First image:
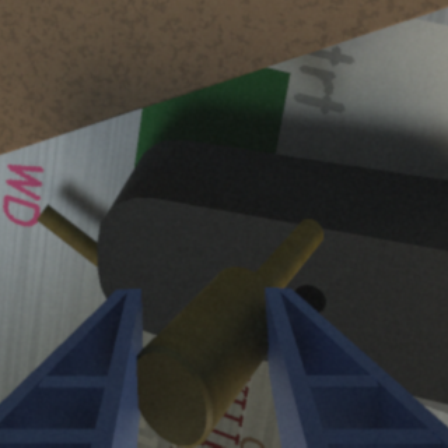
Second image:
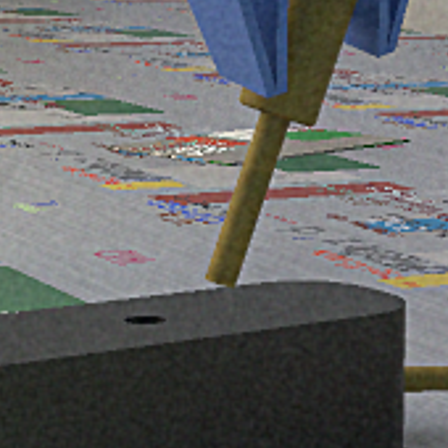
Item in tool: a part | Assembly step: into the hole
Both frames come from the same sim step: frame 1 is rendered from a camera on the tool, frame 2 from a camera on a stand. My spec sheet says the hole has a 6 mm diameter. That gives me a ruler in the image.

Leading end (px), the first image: [311, 231]
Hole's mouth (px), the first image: [309, 299]
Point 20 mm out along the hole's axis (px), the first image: [300, 387]
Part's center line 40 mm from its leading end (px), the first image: [191, 370]
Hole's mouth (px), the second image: [145, 320]
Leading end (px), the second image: [219, 283]
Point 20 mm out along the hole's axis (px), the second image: [145, 184]
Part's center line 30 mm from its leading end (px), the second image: [288, 78]
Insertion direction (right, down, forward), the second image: [-0.03, 0.99, 0.14]
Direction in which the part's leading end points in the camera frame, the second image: [-0.32, 0.95, 0.02]
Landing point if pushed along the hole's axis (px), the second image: [219, 344]
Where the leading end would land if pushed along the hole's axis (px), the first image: [314, 203]
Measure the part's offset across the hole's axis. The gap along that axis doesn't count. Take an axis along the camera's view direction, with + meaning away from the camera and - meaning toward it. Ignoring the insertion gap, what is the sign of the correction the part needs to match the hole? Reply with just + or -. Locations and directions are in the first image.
+
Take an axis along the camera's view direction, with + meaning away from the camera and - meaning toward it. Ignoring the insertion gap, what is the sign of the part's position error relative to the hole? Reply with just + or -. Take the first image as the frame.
-
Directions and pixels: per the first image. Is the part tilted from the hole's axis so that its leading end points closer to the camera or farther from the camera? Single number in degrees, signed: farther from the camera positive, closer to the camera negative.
6
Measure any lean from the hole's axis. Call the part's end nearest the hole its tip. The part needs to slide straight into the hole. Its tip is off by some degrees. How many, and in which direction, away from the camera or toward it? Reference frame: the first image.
6 degrees, away from the camera.
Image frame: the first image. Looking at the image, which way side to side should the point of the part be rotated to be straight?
Left
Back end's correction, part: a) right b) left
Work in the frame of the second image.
b
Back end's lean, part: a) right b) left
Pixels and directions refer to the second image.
a
